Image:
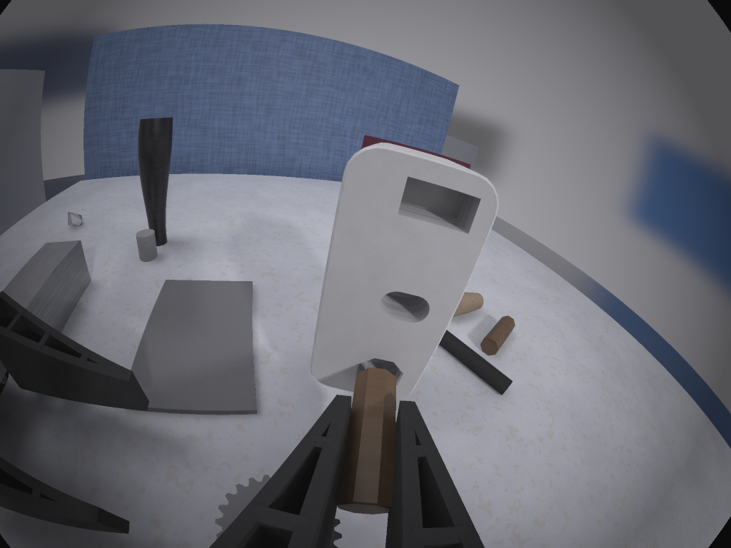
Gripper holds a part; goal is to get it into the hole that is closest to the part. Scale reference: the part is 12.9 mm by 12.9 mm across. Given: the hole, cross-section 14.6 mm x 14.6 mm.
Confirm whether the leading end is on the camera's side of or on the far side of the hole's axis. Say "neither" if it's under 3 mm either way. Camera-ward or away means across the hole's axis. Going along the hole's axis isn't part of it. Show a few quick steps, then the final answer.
Leading end at [376, 379], hole at [378, 375]
Gap along the axis ≈ 3.2 mm
Pushed straight in, it lands at [376, 372]
Its miss has a component of 2.4 px towards the camera
Scale that way ≈ 1.9 px/mm
Offset = 2.4 / 1.9 = 1.3 mm
Answer: neither
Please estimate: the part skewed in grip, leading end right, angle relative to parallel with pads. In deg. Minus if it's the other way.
-1
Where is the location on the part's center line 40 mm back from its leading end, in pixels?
[365, 498]
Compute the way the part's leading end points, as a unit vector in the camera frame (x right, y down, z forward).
[0.10, -0.49, 0.87]
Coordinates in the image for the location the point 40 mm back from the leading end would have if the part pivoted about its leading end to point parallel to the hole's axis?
[363, 497]
